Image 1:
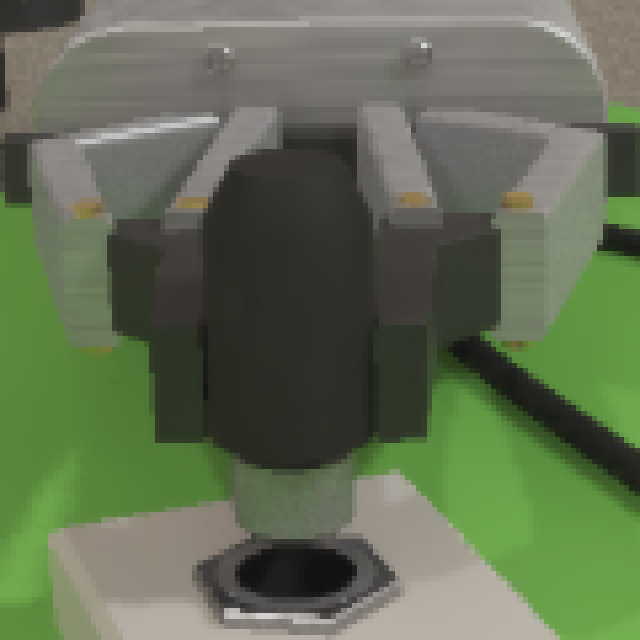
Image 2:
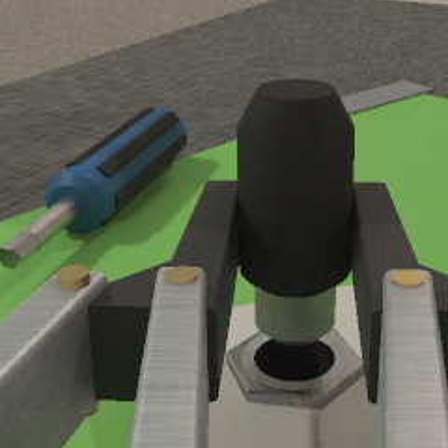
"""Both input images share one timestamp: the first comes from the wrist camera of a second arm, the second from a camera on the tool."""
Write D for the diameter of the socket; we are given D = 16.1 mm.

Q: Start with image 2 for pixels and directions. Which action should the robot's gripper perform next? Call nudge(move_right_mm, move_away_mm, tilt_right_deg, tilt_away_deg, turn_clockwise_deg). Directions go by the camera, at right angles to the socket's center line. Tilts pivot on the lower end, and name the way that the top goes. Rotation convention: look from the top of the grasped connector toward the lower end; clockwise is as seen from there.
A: nudge(0.0, 0.0, 0, 0, 0)
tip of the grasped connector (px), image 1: [294, 528]
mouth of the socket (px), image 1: [296, 572]
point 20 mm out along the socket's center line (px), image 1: [291, 431]
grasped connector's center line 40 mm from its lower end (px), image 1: [287, 233]
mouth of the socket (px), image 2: [294, 357]
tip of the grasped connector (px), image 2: [295, 329]
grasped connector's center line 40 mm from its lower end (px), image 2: [295, 137]
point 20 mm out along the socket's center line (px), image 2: [295, 267]
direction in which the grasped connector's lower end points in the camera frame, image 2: [0.00, 0.94, 0.34]
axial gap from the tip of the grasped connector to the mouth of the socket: 6 mm
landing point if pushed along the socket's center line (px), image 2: [294, 357]
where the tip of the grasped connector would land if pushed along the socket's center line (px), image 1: [295, 572]
